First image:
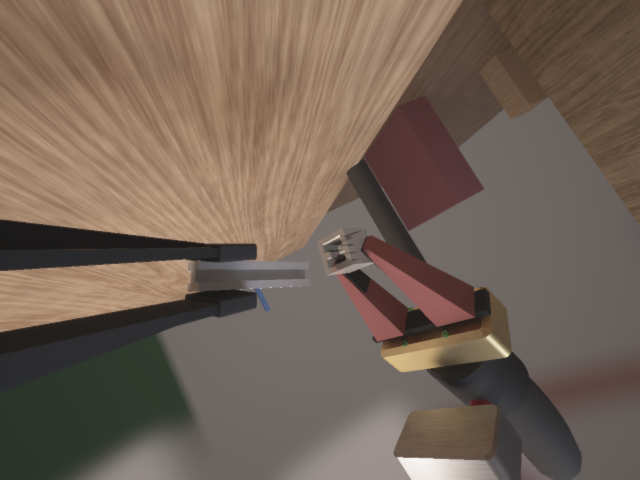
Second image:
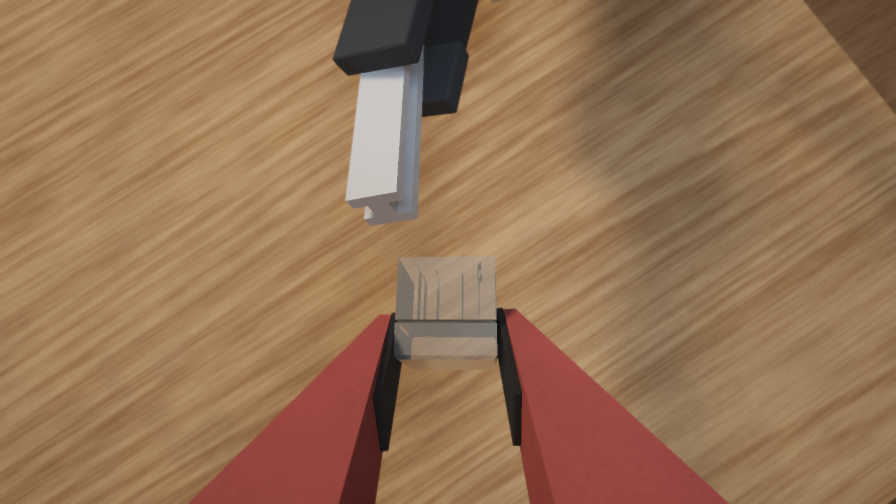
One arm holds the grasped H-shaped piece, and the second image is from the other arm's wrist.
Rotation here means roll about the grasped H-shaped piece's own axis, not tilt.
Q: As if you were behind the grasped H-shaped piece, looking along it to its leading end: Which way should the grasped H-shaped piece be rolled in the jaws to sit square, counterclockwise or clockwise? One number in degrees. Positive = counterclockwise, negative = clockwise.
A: -9
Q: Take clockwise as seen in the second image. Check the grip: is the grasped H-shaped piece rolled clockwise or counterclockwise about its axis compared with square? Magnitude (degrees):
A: 9° clockwise
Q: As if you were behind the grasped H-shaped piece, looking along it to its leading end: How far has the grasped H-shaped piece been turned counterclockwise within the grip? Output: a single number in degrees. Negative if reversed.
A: +9
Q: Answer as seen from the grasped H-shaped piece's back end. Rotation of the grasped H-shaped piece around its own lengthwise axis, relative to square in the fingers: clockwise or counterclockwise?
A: counterclockwise
